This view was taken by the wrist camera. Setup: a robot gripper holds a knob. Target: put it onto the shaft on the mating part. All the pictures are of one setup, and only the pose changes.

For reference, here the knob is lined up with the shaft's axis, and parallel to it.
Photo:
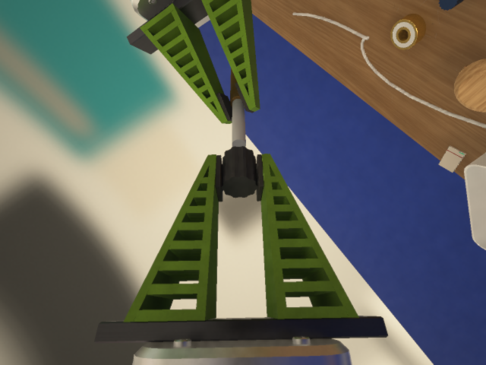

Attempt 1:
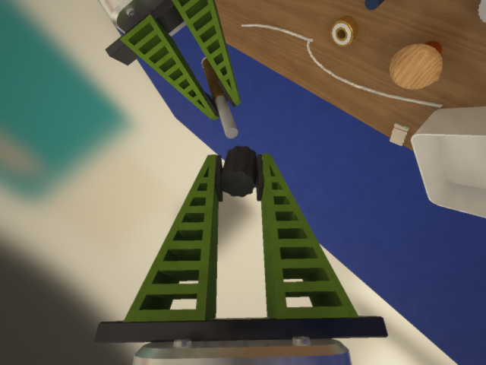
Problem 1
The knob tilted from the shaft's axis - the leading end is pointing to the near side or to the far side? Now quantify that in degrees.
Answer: 11 degrees to the far side
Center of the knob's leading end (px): (242,159)

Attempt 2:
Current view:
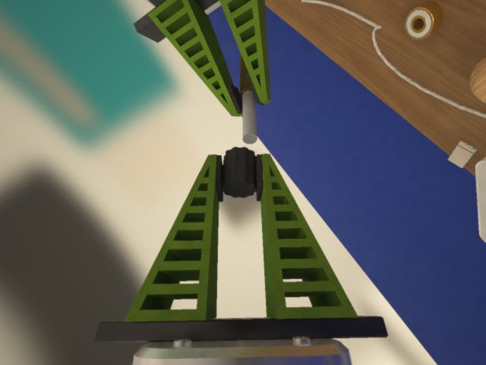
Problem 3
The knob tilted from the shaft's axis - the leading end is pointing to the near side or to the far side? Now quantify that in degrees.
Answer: 4 degrees to the near side
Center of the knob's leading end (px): (240,157)

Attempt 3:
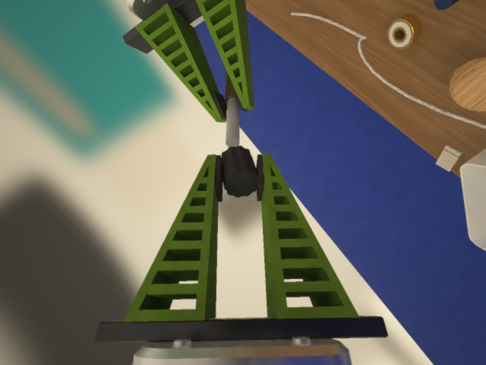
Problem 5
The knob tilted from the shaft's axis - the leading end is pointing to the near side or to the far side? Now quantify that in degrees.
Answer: 7 degrees to the far side
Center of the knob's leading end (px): (235,158)

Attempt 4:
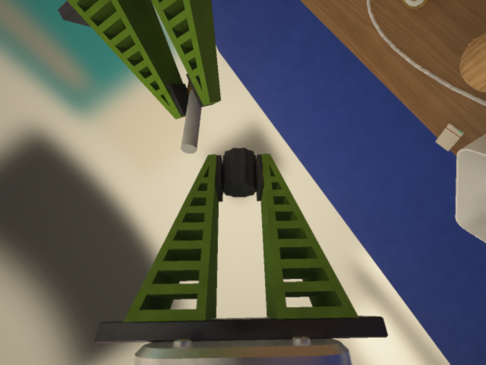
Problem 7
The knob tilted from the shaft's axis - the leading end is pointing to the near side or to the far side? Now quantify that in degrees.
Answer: 3 degrees to the near side
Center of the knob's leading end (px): (239,156)

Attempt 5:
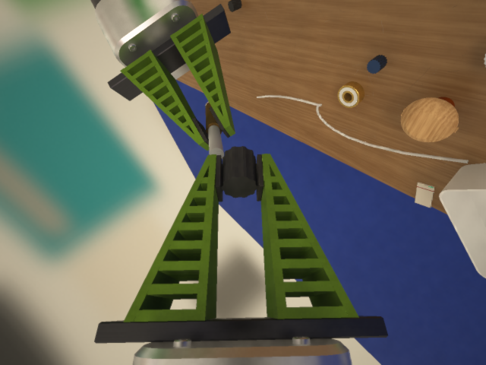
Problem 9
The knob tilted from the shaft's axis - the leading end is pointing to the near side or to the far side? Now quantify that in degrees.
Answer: 19 degrees to the near side
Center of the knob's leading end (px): (239,158)

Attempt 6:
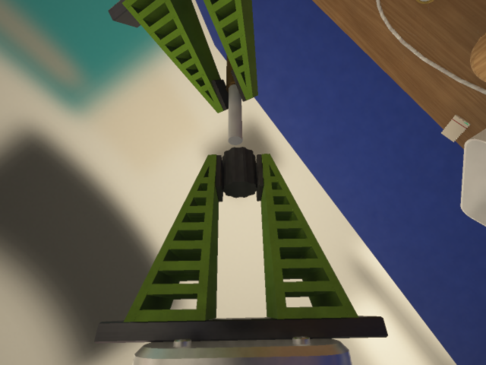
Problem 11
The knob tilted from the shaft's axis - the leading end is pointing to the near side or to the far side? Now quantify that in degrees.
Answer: 3 degrees to the far side
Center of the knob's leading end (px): (238,157)

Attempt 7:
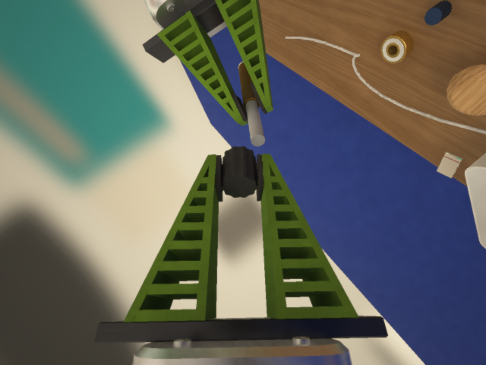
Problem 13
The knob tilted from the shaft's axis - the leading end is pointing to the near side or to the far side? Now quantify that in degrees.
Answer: 5 degrees to the near side
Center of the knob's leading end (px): (239,158)
